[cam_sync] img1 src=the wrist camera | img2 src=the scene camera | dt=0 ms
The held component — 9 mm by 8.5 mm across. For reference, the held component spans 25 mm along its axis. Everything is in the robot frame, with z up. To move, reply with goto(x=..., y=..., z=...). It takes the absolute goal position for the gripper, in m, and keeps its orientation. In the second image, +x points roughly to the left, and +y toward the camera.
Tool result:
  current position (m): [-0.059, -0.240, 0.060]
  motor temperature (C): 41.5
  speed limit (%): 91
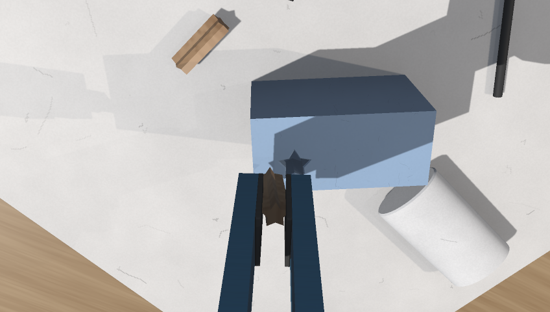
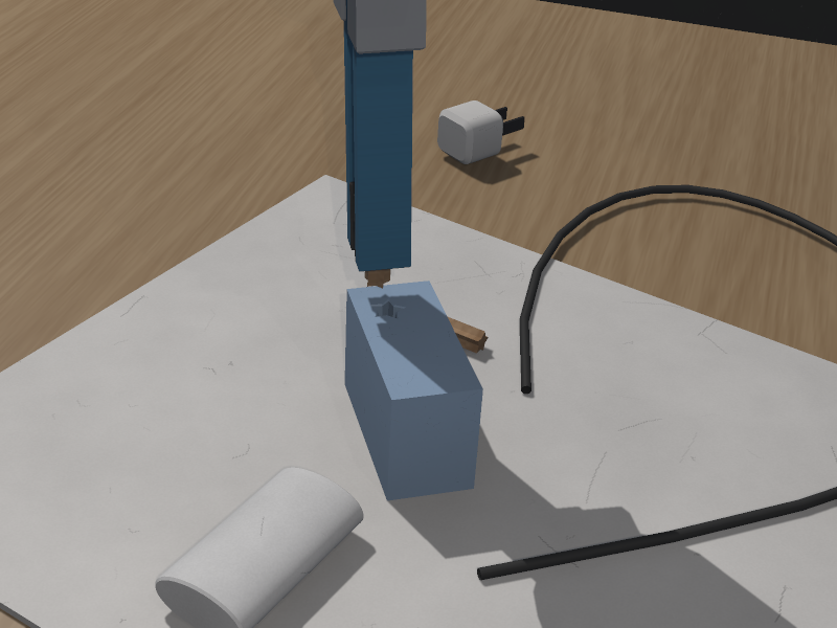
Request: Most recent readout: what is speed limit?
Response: 91%
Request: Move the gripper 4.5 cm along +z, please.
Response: goto(x=-0.059, y=-0.240, z=0.105)
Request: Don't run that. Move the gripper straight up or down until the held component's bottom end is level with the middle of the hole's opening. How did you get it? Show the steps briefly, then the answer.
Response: Now at [-0.059, -0.240, 0.060]
Move by [0.000, 0.000, -0.006]
x: -0.059 + 0.000 = -0.059
y: -0.240 + 0.000 = -0.240
z: 0.060 - 0.006 = 0.054
Answer: goto(x=-0.059, y=-0.240, z=0.054)
